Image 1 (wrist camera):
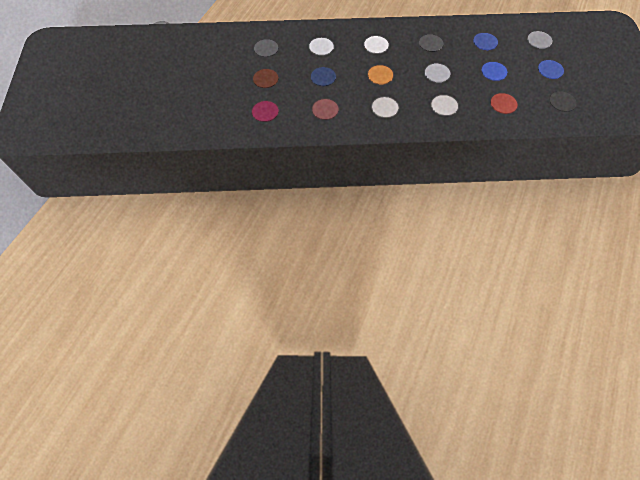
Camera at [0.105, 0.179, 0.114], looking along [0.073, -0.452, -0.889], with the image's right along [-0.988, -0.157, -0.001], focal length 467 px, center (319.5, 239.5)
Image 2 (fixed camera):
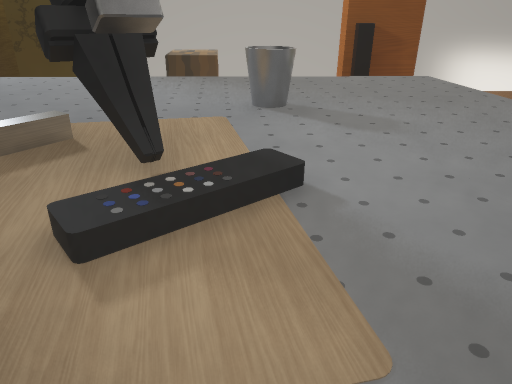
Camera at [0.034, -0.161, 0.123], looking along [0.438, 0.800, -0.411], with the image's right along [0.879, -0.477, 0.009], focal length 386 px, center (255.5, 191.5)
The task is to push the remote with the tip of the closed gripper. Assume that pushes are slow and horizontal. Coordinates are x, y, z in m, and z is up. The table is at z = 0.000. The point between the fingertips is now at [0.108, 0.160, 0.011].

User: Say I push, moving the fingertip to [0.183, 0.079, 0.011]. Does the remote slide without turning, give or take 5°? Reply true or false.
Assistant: false

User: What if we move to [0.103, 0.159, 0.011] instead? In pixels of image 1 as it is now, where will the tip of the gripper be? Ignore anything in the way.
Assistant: [345, 379]

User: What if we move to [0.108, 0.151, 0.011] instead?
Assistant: [328, 337]

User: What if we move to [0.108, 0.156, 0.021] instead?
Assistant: [325, 348]

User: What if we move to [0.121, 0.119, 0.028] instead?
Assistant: [294, 172]

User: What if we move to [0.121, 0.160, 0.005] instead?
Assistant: [266, 375]
